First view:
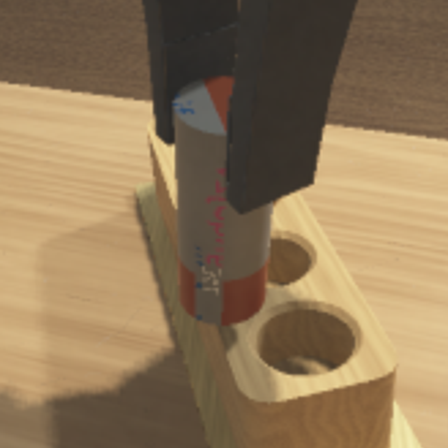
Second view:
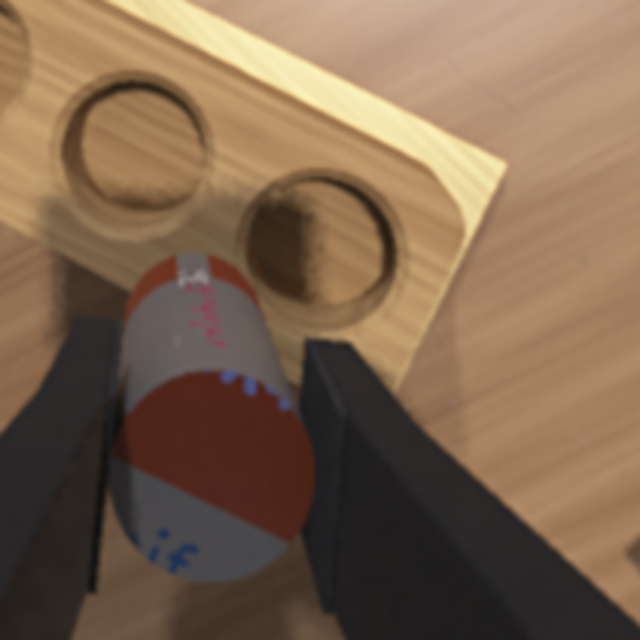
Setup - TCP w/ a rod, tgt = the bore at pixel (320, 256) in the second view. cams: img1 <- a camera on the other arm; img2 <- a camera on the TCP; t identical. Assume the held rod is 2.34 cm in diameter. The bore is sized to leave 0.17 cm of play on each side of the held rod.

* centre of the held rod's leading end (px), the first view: (222, 293)
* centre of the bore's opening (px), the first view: (304, 336)
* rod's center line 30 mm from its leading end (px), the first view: (224, 207)
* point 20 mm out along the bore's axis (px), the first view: (304, 276)
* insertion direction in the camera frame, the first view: [0.03, 0.81, 0.59]
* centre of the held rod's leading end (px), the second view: (193, 323)
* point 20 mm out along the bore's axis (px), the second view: (320, 283)
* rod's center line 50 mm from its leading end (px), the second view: (207, 441)
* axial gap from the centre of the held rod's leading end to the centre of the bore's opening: 8.1 mm
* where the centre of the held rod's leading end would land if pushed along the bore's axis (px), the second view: (198, 310)
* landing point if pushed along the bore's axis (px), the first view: (224, 316)

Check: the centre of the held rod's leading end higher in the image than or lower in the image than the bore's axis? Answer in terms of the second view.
lower

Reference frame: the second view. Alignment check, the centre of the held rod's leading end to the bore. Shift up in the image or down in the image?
up

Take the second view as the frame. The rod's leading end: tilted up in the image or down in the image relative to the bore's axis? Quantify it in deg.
up, 0.7°

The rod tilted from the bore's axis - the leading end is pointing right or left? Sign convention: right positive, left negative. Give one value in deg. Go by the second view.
-8.9

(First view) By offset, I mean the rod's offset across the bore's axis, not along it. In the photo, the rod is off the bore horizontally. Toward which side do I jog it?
The right side

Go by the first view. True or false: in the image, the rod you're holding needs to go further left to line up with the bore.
False
